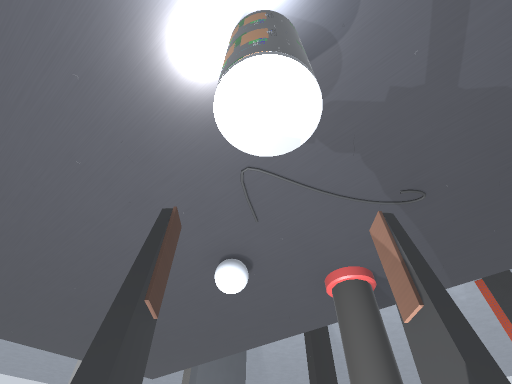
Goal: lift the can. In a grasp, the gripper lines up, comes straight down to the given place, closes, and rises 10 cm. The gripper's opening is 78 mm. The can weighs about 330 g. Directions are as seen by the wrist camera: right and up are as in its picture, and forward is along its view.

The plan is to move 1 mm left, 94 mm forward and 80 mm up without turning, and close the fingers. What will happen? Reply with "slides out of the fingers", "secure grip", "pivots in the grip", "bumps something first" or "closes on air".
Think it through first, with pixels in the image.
Open fingertips: (212, 96) and (318, 99)
Their height above the table: 81 mm
Way in: clear.
The fingers overlap it by 41 mm from their tips.
Width at the pads: 64 mm
Once gripped, the pads press on it about 5° from head-on.
Weight: about 330 g
Center of mass: (265, 75), 9 mm horizontally from the middle of where it's gripped
The pads can hold that.
Answer: secure grip
